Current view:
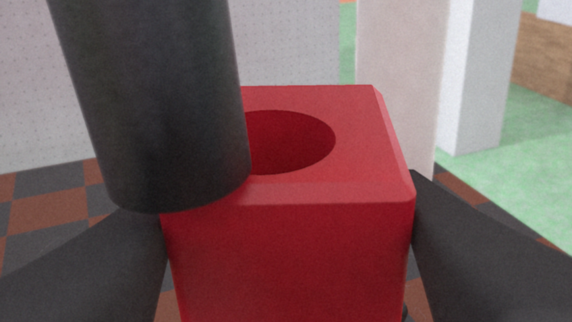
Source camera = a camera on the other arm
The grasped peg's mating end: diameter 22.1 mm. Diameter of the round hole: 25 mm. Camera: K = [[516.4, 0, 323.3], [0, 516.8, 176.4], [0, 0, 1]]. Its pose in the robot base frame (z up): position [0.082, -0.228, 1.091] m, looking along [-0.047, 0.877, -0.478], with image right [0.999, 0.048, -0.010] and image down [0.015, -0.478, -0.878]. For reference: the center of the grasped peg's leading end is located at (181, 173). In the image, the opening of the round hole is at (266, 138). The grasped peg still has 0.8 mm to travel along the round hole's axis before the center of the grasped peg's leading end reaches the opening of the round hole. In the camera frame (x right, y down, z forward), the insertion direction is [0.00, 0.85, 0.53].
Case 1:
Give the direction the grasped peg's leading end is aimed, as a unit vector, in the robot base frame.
[0.04, 0.04, -1.00]

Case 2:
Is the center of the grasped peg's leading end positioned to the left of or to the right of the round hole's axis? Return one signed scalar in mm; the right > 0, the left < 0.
-14.6

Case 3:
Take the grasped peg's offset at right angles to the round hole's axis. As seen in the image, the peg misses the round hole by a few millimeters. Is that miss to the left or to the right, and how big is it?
To the left, 14.6 mm

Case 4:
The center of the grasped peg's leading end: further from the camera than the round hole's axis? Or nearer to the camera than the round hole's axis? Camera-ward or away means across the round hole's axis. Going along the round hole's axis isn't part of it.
Nearer

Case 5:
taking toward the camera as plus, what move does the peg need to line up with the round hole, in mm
-10.6 mm

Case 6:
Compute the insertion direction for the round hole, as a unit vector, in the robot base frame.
[-0.02, 0.06, -1.00]

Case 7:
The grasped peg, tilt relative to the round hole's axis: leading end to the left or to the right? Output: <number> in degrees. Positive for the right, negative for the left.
+3

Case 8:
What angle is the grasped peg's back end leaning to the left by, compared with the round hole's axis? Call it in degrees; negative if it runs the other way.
+3

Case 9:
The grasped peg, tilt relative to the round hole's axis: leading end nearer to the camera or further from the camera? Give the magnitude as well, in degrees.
2° nearer

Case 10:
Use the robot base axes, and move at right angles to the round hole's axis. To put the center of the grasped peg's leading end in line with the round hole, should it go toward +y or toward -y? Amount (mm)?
14.0 mm +y
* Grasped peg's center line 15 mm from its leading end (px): (160, 82)
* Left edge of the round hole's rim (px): (195, 145)
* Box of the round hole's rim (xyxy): [195, 109, 335, 175]
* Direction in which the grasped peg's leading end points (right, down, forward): [0.06, 0.86, 0.51]
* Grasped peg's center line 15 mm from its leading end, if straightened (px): (166, 82)
